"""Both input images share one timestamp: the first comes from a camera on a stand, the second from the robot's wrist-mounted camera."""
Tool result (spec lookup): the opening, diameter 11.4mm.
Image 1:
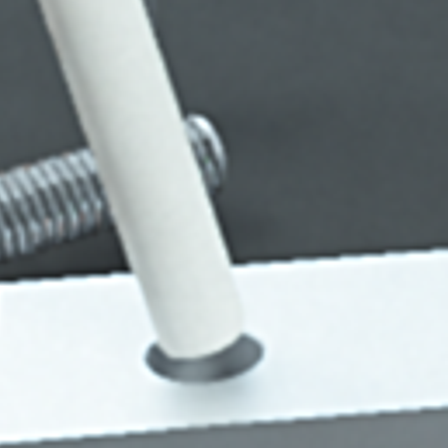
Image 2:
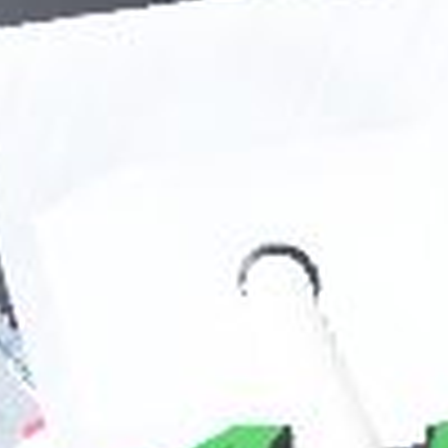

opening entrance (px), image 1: [204, 353]
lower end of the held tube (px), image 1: [204, 336]
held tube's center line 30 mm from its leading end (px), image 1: [111, 60]
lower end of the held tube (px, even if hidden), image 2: [276, 285]
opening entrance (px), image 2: [279, 283]
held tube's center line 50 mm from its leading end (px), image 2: [313, 390]
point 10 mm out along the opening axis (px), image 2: [268, 300]
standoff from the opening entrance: 0.19 cm
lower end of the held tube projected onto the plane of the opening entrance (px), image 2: [278, 282]
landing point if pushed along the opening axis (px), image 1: [205, 354]

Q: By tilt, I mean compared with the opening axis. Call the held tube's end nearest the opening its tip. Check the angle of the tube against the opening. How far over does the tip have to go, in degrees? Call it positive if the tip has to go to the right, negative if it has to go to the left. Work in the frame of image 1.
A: -13.4°

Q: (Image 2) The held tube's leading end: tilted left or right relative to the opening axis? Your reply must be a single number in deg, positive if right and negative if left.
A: -13.6

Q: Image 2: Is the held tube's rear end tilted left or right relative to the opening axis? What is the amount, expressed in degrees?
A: right, 13.6°
